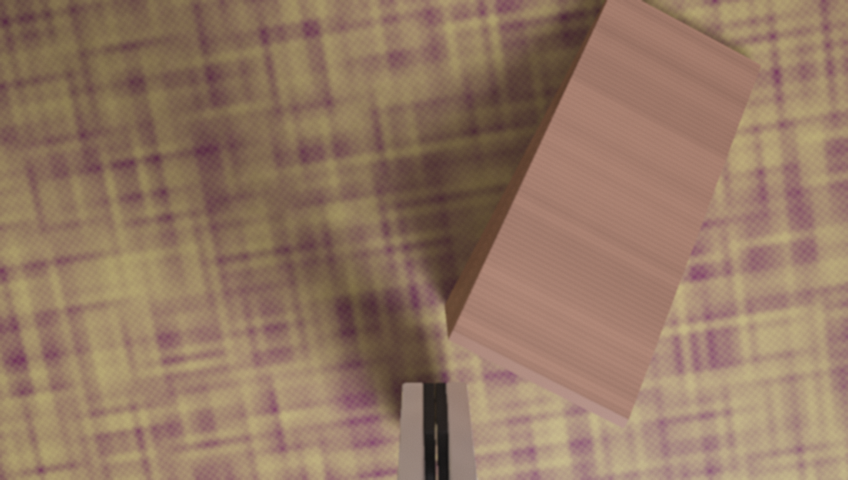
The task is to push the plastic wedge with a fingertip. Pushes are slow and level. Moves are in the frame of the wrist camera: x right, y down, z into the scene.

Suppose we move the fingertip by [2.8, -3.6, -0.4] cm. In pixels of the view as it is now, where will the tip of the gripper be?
[560, 260]

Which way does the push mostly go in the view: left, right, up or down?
up

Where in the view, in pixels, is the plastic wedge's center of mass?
[584, 235]

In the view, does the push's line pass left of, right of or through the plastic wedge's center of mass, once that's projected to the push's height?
Through it

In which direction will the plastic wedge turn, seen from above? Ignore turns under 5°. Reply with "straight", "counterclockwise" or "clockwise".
straight
